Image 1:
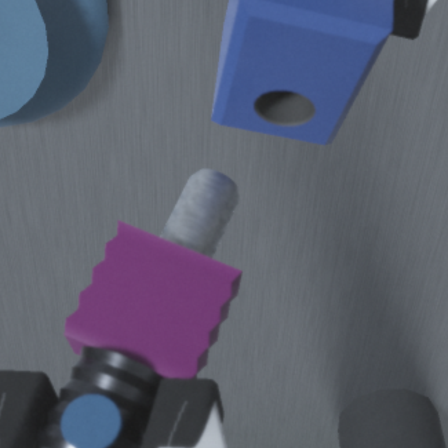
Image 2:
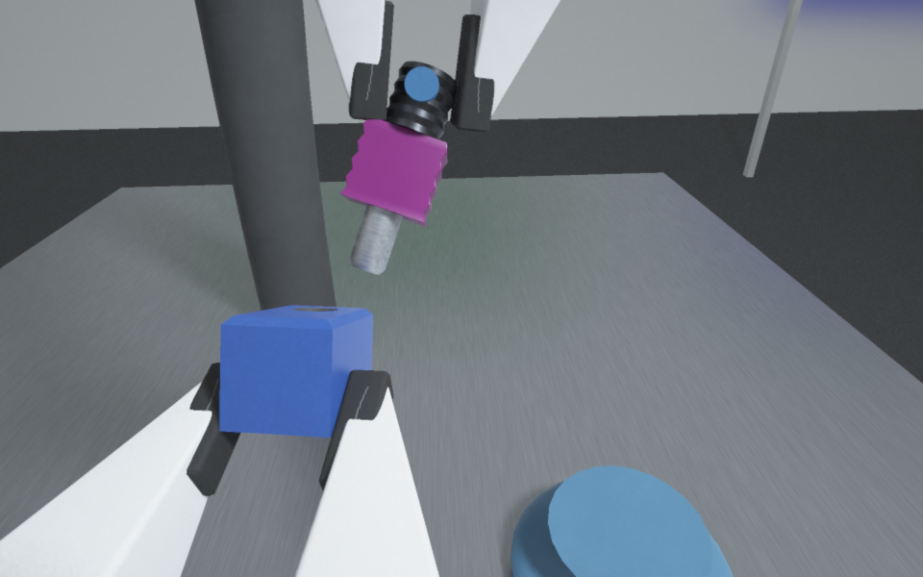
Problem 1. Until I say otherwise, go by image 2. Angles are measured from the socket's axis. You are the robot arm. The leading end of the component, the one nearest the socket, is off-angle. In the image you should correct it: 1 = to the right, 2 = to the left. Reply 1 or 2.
1

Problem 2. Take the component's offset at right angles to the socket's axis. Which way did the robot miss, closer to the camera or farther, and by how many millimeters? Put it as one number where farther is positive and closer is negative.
+7.1 mm

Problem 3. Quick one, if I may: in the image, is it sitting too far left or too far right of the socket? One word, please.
right

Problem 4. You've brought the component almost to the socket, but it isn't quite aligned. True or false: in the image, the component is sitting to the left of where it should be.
False

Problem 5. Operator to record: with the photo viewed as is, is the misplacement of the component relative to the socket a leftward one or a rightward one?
Rightward
